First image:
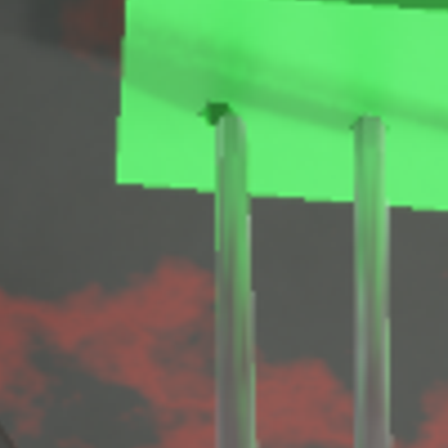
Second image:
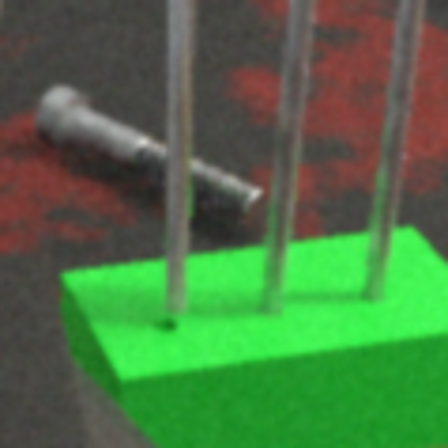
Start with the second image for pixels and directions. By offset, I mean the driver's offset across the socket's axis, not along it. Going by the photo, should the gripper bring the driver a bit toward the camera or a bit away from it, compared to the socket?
A bit toward the camera, 1.0 mm.

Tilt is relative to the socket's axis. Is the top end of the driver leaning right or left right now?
Left

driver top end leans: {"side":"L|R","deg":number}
{"side":"L","deg":2.9}

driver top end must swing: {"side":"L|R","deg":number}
{"side":"R","deg":2.9}

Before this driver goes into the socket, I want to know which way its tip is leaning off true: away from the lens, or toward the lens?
Toward the lens

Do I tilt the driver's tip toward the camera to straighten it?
No.

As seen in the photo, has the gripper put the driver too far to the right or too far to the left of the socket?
It has put it too far to the right.

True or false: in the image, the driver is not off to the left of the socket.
True

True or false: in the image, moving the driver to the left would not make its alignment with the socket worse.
True
